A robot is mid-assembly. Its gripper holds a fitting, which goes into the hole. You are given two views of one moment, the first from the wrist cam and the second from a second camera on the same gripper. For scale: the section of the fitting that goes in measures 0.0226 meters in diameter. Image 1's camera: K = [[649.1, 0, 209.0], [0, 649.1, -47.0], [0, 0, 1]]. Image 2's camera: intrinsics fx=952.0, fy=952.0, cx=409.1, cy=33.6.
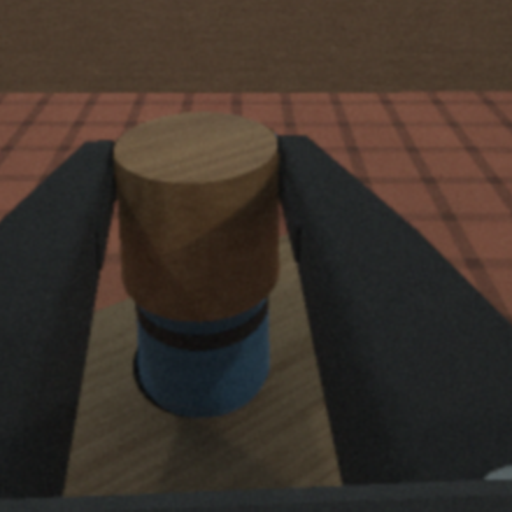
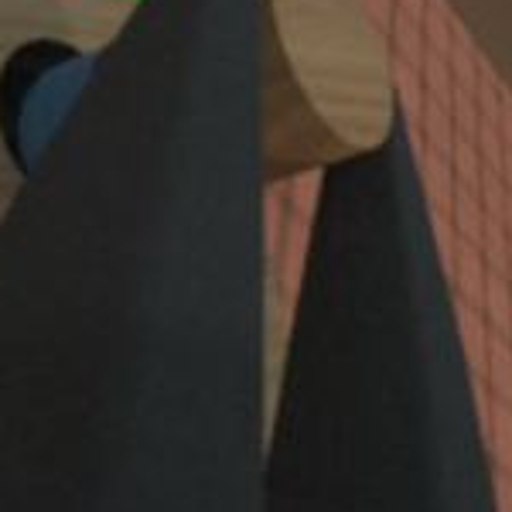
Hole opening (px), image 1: (198, 359)
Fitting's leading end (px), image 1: (204, 365)
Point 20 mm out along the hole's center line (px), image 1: (195, 260)
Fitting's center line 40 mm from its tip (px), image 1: (196, 146)
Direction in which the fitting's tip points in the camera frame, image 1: [0.03, 0.99, 0.14]
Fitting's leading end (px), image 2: (82, 147)
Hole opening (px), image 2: (65, 120)
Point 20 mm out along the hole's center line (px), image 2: (179, 76)
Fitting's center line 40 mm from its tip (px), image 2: (332, 44)
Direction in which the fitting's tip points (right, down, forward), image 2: [-0.87, 0.35, 0.34]
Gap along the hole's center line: 3 mm
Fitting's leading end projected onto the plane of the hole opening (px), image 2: (63, 154)
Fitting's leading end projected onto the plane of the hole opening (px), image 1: (205, 382)

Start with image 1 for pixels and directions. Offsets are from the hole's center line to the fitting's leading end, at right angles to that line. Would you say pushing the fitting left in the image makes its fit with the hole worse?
No

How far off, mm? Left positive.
-1 mm

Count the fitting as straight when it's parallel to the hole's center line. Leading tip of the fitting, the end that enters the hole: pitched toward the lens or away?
Toward the lens

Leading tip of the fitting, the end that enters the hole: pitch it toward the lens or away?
Away

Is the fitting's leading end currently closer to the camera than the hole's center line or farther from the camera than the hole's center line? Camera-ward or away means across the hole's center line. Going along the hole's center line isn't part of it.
Closer

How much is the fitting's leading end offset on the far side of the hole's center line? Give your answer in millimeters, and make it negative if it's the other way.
-5

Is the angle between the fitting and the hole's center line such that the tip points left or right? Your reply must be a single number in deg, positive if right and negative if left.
1

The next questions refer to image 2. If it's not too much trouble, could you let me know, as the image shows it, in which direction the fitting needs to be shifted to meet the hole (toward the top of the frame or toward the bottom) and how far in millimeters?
Toward the top of the frame, 4 mm
